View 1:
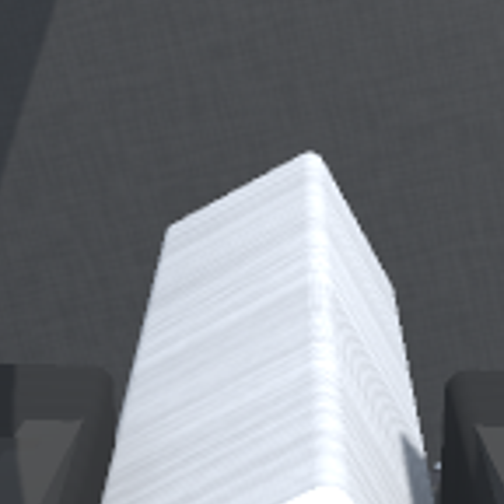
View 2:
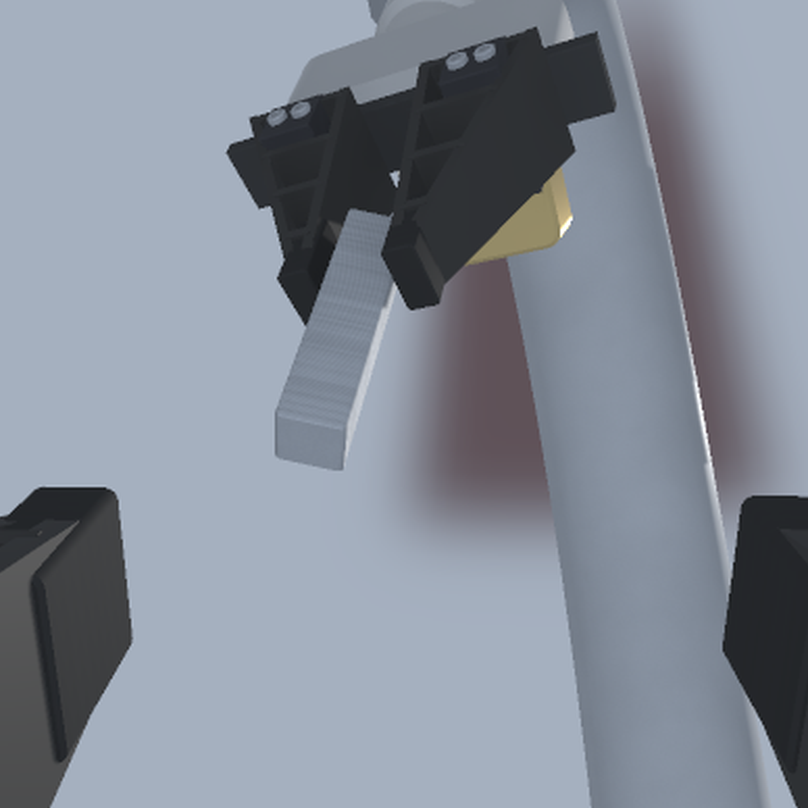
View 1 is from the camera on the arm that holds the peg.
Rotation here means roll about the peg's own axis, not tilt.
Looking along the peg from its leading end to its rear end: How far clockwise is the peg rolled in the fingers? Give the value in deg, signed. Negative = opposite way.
+29

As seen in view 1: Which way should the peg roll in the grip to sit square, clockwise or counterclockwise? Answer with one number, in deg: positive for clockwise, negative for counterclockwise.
+29

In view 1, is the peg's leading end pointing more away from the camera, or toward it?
away
